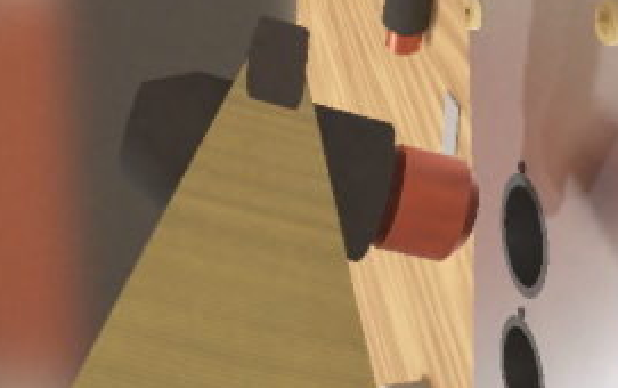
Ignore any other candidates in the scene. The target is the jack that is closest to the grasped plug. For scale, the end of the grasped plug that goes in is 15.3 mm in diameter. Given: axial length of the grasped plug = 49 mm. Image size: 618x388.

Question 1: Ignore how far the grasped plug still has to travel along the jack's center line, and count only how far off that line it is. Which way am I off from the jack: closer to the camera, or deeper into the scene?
Closer to the camera.

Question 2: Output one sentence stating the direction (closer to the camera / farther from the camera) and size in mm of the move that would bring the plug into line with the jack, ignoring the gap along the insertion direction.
Move it 5 mm farther from the camera.

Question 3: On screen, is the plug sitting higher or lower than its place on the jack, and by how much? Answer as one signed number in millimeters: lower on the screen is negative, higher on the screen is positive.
+4 mm

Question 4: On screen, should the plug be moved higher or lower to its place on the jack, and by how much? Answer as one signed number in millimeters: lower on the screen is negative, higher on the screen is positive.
-4 mm

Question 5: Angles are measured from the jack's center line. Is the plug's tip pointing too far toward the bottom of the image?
Yes

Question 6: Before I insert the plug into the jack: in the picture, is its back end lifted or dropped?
Lifted
